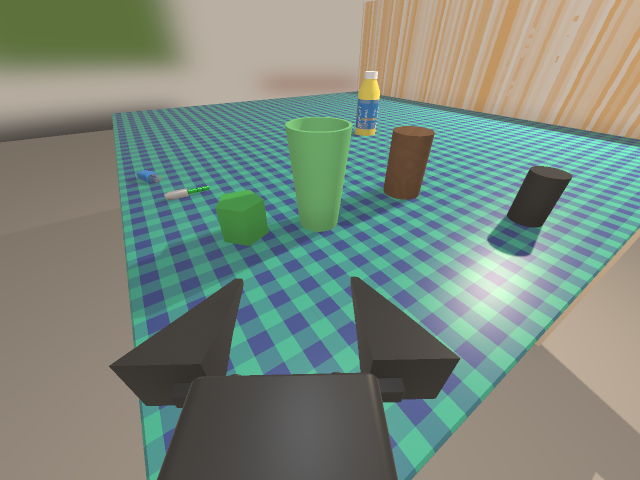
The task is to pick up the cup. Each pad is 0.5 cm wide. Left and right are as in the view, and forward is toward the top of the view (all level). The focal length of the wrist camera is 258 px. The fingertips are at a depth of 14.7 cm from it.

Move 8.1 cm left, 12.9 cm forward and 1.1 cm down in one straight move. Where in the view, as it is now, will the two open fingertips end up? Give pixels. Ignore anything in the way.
[194, 194] and [256, 193]

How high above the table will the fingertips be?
5.7 cm

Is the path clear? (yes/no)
yes

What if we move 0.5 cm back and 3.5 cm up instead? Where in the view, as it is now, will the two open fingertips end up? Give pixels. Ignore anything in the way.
[227, 235] and [356, 233]

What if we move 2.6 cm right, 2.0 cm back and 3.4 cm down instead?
[289, 347] and [393, 345]
